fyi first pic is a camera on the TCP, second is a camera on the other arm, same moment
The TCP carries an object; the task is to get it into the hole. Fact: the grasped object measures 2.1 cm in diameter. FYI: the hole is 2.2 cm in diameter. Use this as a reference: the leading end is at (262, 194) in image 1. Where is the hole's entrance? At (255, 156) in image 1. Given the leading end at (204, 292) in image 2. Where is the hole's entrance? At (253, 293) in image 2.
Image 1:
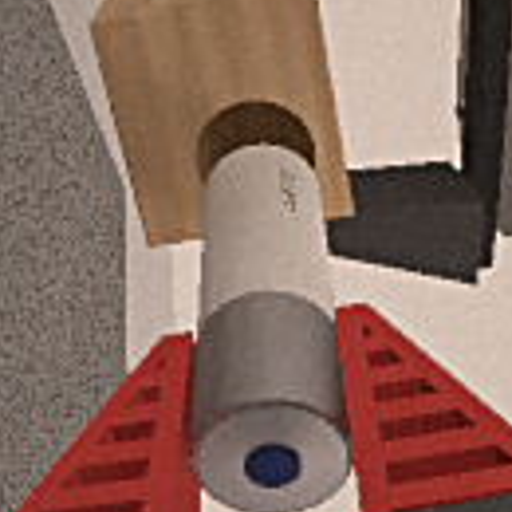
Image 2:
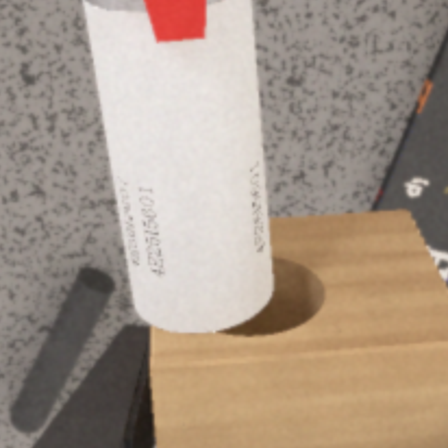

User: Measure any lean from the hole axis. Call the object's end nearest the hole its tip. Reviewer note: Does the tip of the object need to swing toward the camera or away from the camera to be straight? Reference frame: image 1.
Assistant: The tip needs to swing 3° away from the camera.
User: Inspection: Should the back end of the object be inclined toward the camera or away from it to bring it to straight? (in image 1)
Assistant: The back end should be inclined 3° toward the camera.
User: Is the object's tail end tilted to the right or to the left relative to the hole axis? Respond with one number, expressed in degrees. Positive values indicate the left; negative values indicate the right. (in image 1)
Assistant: -2
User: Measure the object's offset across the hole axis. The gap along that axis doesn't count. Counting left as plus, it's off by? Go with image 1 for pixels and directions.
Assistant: -1.4 mm
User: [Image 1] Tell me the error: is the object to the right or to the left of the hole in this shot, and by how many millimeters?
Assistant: To the right, 1.4 millimeters
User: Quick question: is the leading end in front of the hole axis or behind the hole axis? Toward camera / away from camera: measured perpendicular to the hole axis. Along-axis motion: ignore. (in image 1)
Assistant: Behind
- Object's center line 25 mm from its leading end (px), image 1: (265, 268)
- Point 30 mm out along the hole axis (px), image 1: (253, 234)
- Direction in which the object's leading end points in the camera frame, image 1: [-0.03, -0.58, 0.82]
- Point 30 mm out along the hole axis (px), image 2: (249, 110)
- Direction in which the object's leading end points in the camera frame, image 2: [0.05, 0.89, 0.46]
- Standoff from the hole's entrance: 0.07 cm
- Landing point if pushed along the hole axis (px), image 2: (204, 296)
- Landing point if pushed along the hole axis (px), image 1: (262, 193)
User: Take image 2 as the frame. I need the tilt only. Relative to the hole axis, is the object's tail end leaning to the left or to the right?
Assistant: Left
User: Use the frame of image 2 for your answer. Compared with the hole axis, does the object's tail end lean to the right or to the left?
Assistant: Left
